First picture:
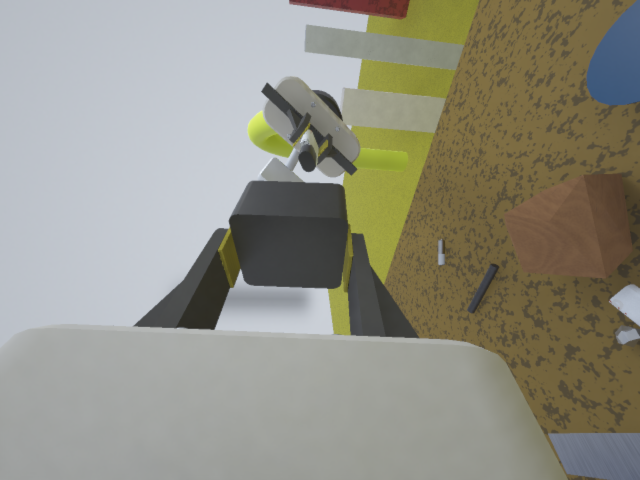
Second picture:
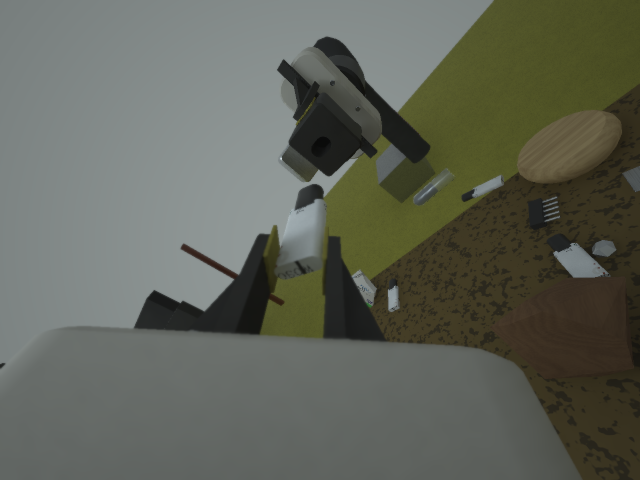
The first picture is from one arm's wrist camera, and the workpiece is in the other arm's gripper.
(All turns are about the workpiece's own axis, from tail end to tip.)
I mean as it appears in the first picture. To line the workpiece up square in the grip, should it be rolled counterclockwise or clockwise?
Counterclockwise

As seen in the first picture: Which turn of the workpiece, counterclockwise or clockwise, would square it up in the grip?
Counterclockwise

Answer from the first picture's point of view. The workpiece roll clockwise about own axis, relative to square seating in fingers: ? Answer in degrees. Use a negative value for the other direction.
+26

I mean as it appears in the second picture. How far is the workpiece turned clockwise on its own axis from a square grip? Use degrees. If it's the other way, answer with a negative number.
-26
